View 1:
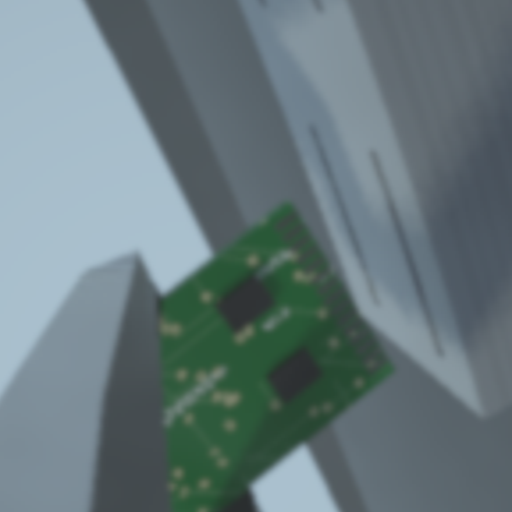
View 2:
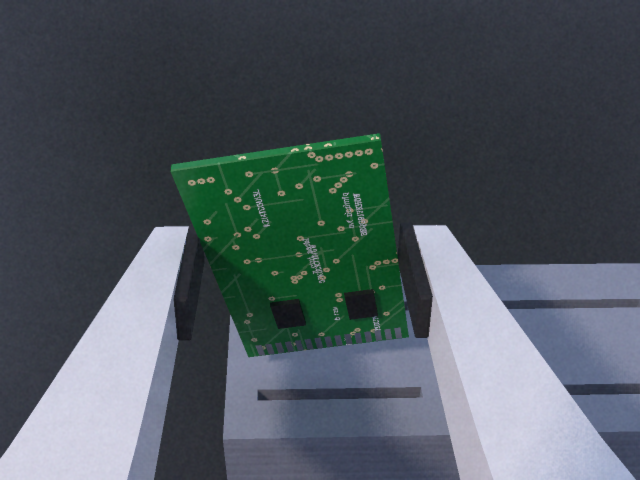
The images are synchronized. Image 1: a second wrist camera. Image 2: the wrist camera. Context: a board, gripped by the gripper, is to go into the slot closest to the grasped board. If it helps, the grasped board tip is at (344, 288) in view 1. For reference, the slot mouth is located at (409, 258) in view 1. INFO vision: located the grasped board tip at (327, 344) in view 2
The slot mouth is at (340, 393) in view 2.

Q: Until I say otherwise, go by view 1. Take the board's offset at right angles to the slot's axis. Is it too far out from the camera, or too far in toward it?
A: Too far out from the camera, 6.1 mm.
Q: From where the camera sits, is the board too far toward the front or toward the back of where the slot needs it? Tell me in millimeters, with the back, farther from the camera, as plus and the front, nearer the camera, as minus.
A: +6.1 mm
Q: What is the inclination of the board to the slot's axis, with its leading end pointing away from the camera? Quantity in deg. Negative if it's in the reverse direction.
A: 0
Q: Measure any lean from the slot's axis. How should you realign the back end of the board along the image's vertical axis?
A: Tilt it up
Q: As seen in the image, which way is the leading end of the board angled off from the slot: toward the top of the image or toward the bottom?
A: top
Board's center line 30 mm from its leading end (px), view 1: (183, 415)
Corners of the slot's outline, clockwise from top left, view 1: (368, 149), (376, 152), (445, 359), (437, 353)
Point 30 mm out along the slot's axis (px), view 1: (219, 351)
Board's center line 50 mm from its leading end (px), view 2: (278, 167)
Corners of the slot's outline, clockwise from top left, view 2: (257, 389), (421, 386), (422, 397), (257, 400)
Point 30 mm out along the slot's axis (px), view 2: (346, 294)
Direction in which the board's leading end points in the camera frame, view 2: [0.16, 0.65, 0.74]
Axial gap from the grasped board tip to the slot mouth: 9.0 mm
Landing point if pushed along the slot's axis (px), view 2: (326, 371)
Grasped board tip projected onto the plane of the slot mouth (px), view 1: (397, 262)
